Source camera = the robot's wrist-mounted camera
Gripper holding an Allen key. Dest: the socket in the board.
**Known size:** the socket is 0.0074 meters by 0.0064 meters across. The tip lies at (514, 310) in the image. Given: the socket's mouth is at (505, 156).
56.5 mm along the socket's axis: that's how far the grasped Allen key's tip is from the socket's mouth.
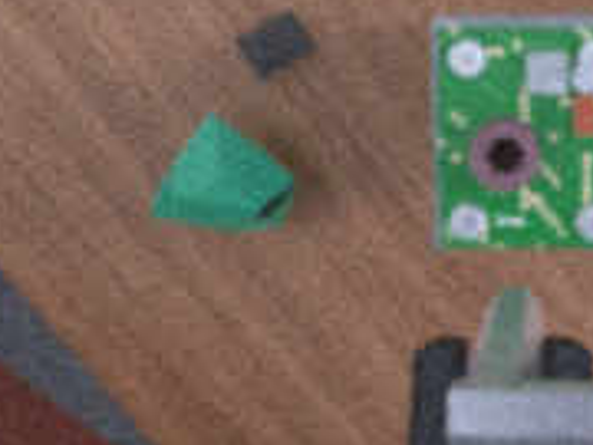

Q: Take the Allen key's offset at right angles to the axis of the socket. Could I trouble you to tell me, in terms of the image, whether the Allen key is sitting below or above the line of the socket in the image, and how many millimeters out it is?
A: Below, 12 mm
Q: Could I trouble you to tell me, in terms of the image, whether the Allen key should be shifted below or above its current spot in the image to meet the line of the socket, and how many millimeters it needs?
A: Above, 12 mm
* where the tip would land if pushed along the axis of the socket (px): (515, 222)
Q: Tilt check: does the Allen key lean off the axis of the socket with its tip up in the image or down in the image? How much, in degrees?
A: down, 6 degrees
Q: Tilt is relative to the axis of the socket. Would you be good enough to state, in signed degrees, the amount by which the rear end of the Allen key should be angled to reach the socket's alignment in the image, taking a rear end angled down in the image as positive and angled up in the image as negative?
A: +6°
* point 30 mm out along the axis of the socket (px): (502, 184)
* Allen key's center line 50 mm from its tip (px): (496, 417)
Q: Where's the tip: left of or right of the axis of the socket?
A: right
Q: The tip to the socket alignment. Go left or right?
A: left
